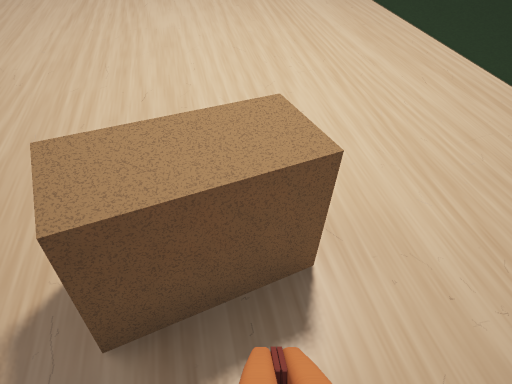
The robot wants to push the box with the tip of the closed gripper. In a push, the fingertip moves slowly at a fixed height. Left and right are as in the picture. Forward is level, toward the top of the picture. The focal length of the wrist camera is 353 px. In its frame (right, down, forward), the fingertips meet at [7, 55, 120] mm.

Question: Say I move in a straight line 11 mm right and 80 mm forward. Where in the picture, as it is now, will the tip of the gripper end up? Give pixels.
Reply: [290, 195]

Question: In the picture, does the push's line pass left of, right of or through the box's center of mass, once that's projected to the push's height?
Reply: Right of it

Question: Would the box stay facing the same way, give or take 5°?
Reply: No.
